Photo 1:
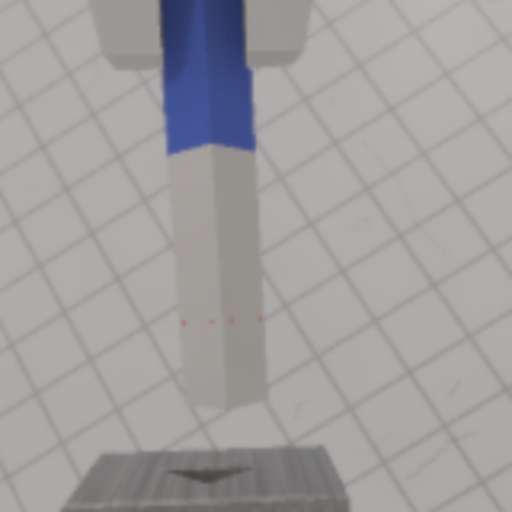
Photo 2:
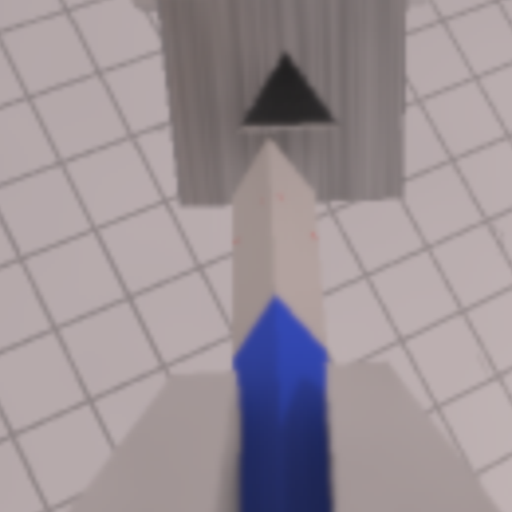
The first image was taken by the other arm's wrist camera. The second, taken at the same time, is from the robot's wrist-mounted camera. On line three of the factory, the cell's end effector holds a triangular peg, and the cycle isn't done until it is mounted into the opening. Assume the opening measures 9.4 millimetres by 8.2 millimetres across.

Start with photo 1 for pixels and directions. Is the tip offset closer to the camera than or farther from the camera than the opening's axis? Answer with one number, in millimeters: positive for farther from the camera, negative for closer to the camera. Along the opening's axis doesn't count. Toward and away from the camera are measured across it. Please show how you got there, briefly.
Photo 1: tip at (226, 404), opening at (209, 470)
Photo 2: tip at (271, 175), opening at (287, 103)
Let g be the gap along the axis, d the offset away from photo 1's camera, and s the offset to the right in photo 1
s ≈ 1.9 mm
In photo 1 it looks 6.0 mm out along the axis: 0.98 g + 0.18 d = 6.0
In photo 2 it looks 6.8 mm out along the axis: 0.53 g + 0.84 d + 0.03 s = 6.8
Solving: g = 5.3 mm, d = 4.7 mm
Final answer: 4.7

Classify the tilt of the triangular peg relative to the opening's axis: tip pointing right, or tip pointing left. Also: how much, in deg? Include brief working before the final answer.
Tip at (226, 404)
30 mm back along its center line: (205, 48)
If it were straight, that would be at (211, 46)
The difference has a component of 5.8 px left
At about 11.83 px/mm, that's 5.8 / 11.83 = 0.5 mm
Its rear end leans asin(0.5 / 30) = 1° that way, so its tip points right
Final answer: right, 1°

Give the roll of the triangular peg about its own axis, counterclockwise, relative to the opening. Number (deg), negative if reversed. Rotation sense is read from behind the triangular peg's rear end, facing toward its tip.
1
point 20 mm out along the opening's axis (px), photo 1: (197, 235)
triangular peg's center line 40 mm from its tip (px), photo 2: (285, 505)
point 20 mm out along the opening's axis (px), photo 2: (291, 230)
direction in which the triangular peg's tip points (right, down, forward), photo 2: [-0.09, -0.64, 0.76]
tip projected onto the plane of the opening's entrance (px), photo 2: (271, 145)
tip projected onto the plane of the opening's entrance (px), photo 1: (229, 461)

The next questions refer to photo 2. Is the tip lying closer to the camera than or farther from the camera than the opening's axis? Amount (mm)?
farther, 4.8 mm

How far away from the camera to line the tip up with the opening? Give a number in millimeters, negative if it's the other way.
-4.8
